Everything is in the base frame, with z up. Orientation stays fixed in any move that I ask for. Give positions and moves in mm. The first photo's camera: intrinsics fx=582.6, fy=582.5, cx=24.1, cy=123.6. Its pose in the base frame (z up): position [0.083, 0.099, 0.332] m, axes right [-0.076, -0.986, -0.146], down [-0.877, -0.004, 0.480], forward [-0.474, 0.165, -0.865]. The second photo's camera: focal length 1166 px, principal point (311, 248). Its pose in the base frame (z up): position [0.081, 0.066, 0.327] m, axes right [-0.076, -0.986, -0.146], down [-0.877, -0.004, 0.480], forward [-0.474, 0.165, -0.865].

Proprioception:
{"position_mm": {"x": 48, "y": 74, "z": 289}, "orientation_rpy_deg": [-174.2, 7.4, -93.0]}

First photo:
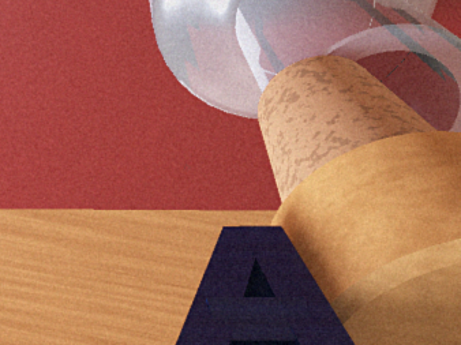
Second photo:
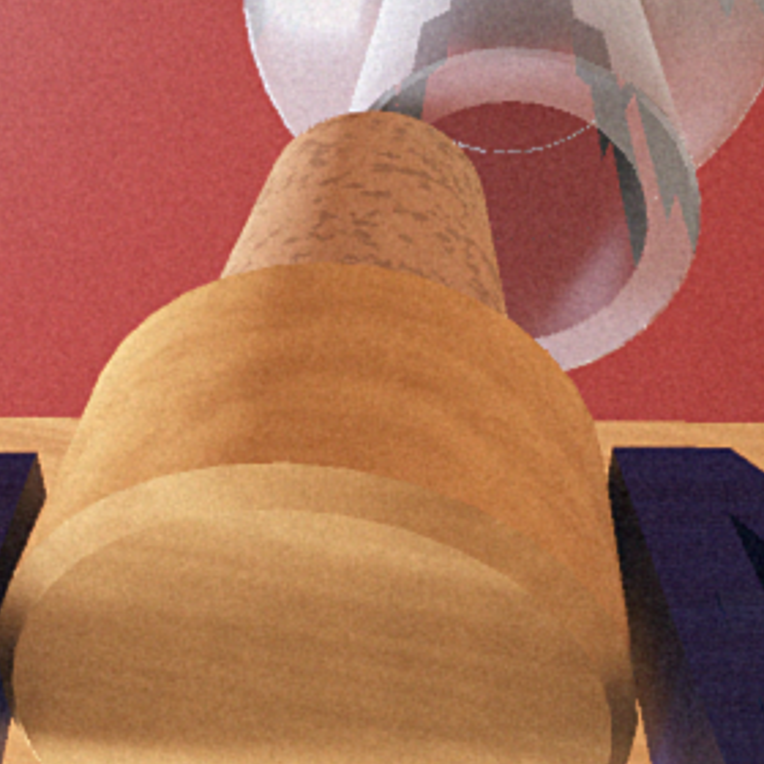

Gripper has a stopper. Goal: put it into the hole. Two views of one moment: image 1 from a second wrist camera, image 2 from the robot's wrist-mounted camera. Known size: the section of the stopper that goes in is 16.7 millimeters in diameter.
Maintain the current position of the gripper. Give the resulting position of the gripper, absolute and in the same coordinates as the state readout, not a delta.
{"x": 48, "y": 74, "z": 289}
